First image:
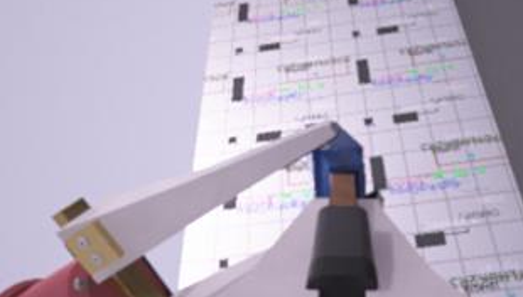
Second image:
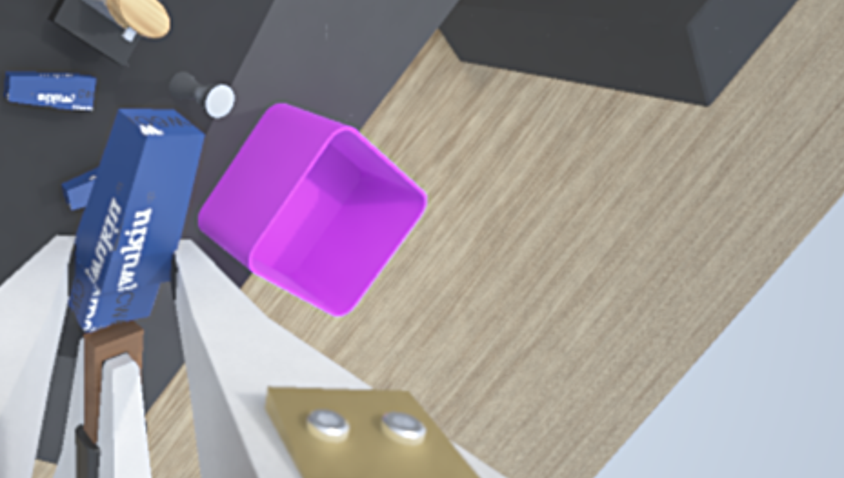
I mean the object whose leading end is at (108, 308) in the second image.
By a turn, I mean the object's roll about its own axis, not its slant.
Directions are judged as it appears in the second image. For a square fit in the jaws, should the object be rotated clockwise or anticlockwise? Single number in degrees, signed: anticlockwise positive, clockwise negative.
-30
